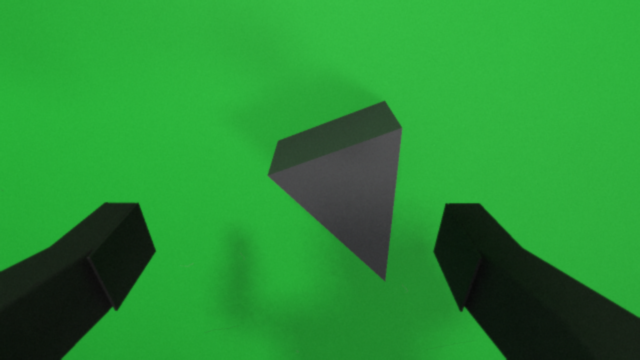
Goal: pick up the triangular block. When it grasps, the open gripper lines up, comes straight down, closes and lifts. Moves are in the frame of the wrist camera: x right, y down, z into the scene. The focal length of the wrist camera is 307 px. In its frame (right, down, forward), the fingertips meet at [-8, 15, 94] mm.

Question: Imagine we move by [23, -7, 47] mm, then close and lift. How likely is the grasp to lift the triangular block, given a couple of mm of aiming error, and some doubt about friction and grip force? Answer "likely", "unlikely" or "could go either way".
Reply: likely
